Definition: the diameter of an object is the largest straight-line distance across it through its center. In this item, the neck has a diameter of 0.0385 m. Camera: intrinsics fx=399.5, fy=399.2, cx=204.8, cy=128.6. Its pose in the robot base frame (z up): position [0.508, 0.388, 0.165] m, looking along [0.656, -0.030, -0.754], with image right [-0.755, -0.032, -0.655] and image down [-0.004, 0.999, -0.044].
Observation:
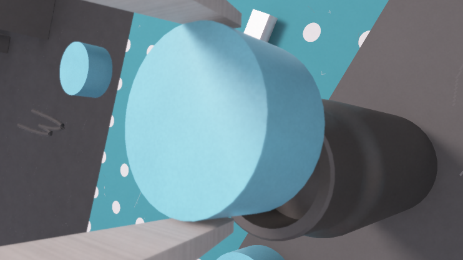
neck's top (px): (266, 170)
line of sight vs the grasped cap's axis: 37.6°
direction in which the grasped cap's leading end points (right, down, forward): [0.68, 0.08, 0.73]
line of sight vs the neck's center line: 32.4°
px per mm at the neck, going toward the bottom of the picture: 3.6
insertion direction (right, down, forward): [0.66, 0.04, 0.75]
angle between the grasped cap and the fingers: 5.6°
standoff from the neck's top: 10.8 mm
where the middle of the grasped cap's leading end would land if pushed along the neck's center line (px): (269, 129)
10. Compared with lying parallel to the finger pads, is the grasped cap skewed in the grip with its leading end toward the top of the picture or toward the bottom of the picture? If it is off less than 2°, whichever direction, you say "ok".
down
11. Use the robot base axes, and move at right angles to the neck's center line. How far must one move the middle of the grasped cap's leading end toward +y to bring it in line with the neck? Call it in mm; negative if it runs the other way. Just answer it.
11.3
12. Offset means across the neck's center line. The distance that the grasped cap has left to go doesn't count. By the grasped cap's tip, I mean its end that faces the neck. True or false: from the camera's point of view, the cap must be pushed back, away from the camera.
True
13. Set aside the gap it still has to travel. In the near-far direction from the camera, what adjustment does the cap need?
Move it farther from the camera.
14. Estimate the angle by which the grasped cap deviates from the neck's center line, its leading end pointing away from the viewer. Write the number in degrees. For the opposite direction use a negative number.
-2.2
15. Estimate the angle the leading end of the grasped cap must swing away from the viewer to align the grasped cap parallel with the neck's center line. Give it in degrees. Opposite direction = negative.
2.2
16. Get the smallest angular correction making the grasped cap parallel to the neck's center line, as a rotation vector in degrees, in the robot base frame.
[-2, -2, 0]
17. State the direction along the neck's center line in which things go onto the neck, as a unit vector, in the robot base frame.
[0.00, 0.00, -1.00]
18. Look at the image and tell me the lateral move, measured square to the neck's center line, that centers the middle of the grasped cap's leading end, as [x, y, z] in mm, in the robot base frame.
[0.6, 11.3, 0.0]
